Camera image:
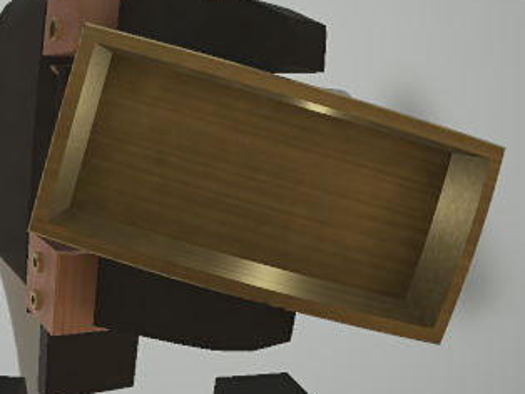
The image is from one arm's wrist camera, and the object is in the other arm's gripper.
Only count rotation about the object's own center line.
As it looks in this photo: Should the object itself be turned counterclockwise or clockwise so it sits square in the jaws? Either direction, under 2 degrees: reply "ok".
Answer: counterclockwise
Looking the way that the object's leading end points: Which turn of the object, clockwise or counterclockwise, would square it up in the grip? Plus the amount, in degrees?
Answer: clockwise, 11 degrees
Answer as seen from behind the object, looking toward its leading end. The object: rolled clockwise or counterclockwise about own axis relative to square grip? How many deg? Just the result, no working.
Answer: counterclockwise, 11 degrees
